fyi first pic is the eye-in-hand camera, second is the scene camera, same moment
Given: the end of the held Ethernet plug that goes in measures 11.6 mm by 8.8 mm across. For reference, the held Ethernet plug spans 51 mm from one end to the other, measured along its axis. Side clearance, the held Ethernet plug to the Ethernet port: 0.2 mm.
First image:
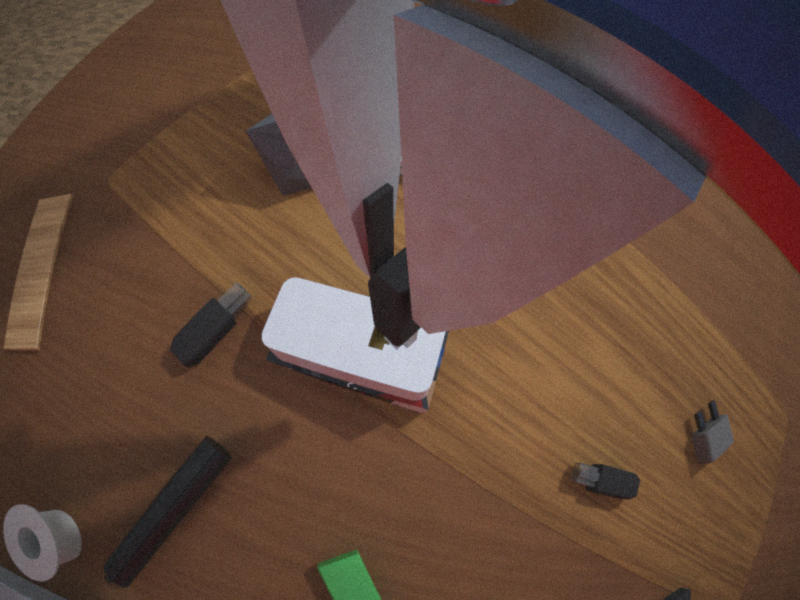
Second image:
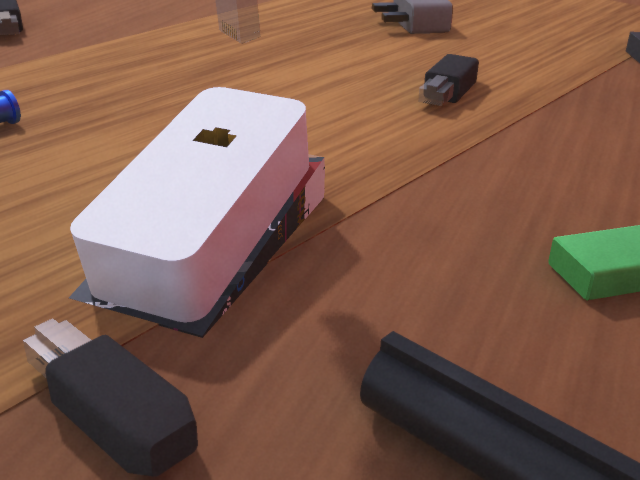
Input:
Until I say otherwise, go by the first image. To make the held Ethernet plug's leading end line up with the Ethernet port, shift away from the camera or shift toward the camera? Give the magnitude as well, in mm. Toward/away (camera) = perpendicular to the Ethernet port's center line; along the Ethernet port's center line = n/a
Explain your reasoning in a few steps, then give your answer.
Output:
The first image: tip at [401, 334], Ethernet port at [379, 336]
The second image: tip at [239, 34], Ethernet port at [214, 138]
Let g be the gap along the axis, d the offset away from the first image's camera, and s the offset to the right in the first image
s ≈ 9.4 mm
In the first image it looks -0.3 mm out along the axis: 0.33 g + 0.94 d - 0.08 s = -0.3
In the second image it looks 28.5 mm out along the axis: 0.85 g + 0.12 d + 0.52 s = 28.5
Solving: g = 29.2 mm, d = -9.8 mm
Final answer: 9.8 mm away
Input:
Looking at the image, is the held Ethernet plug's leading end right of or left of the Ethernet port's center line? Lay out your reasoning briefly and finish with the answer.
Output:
Tip at [401, 334], Ethernet port at [379, 336]
Gap along the axis ≈ 29.3 mm
Pushed straight in, it lands at [400, 355]
Its miss has a component of 20.8 px right
Scale that way ≈ 2.21 px/mm
Offset = 20.8 / 2.21 = 9.4 mm
Final answer: Right
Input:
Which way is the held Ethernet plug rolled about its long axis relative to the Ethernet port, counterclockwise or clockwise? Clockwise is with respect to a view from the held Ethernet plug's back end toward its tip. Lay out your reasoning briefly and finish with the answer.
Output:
Across its tip, its midline runs from [393, 326] to [409, 342]
Matched to the Ethernet port, that would run from [390, 331] to [412, 337]
So it's rolled about 30° clockwise
Final answer: Clockwise
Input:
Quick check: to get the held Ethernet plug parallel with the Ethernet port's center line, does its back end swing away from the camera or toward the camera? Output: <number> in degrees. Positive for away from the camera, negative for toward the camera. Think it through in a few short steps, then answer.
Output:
Tip at [401, 334]
50 mm back along its center line: [404, 270]
If it were straight, that would be at [404, 270]
The difference has a component of 0.0 px toward the camera
At about 3.38 px/mm, that's 0.0 / 3.38 = 0.0 mm
Its back end leans asin(0.0 / 50) = 0° that way
Final answer: 0
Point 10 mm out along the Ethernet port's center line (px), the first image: [378, 328]
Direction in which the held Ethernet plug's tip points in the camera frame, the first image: [-0.01, 0.41, 0.91]
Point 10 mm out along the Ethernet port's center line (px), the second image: [210, 109]
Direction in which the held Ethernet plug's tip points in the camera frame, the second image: [0.04, 0.76, 0.65]
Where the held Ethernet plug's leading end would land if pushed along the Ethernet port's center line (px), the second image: [249, 121]
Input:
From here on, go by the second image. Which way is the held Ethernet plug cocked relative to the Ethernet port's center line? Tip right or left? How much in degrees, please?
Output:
0°
